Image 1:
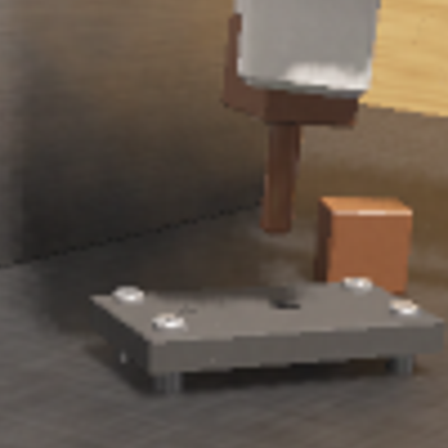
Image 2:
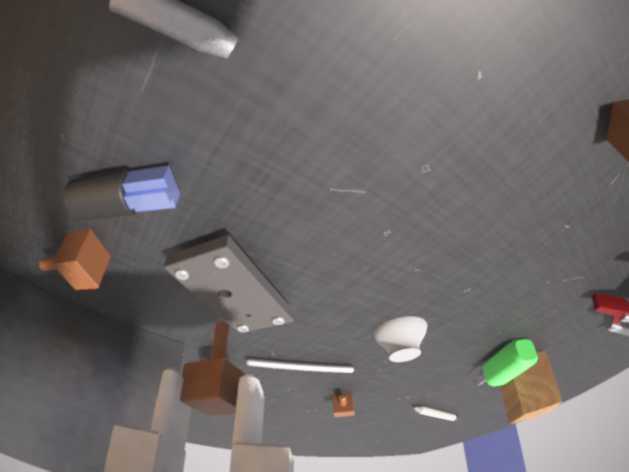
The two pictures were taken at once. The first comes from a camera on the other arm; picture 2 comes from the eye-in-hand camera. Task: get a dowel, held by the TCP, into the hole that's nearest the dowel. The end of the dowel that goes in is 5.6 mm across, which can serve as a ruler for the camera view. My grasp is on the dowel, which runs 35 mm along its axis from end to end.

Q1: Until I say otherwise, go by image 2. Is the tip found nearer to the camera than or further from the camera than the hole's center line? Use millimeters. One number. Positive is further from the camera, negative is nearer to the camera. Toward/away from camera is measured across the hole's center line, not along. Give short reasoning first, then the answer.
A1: Image 2: tip at (222, 323), hole at (224, 294)
Image 1: tip at (274, 233), hole at (284, 304)
Let g be the gap along the axis, d the offset away from image 2's camera, and s the offset to the right in image 2
s ≈ 0.6 mm
In image 2 it looks 11.8 mm out along the axis: 0.84 g + 0.54 d = 11.8
In image 1 it looks -2.4 mm across the axis (right is positive): -0.98 d - 0.19 s = -2.4
Solving: g = 12.5 mm, d = 2.3 mm
Answer: +2.3
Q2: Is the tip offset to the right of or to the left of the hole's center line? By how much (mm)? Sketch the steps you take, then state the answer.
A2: Tip at (222, 323), hole at (224, 294)
Gap along the axis ≈ 12.6 mm
Pushed straight in, it lands at (226, 297)
Its miss has a component of 1.5 px to the right
Scale that way ≈ 2.41 px/mm
Offset = 1.5 / 2.41 = 0.6 mm
Answer: Right, 0.6 mm
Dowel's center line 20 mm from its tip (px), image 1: (287, 116)
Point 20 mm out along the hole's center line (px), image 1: (290, 191)
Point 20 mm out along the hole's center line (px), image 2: (219, 337)
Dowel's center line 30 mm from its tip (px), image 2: (214, 394)
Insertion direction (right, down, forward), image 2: [-0.04, -0.73, 0.69]
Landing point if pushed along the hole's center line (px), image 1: (271, 303)
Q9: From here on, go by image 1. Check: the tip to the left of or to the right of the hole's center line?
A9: Left
